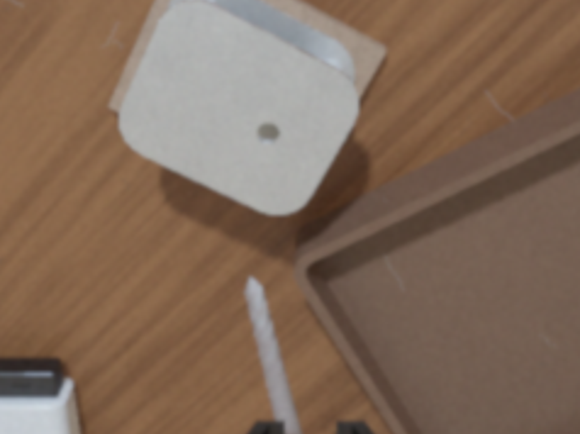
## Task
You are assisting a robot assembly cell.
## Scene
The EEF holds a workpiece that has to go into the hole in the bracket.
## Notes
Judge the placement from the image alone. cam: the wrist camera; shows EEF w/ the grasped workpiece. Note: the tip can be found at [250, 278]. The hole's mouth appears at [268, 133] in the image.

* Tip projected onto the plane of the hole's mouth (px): [265, 143]
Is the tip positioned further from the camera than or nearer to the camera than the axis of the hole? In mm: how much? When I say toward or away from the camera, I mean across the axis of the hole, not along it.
2.1 mm further
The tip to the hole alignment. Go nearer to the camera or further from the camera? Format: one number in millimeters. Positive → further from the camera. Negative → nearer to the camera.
-2.1
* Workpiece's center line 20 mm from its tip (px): [270, 357]
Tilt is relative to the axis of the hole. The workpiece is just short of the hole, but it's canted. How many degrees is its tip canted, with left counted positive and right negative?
+10°
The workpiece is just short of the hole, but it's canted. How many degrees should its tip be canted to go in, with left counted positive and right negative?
-10°
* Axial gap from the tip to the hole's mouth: 51.3 mm
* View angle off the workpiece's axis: 31°
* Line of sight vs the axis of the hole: 21°
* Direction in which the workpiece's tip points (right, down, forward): [-0.18, -0.50, 0.84]
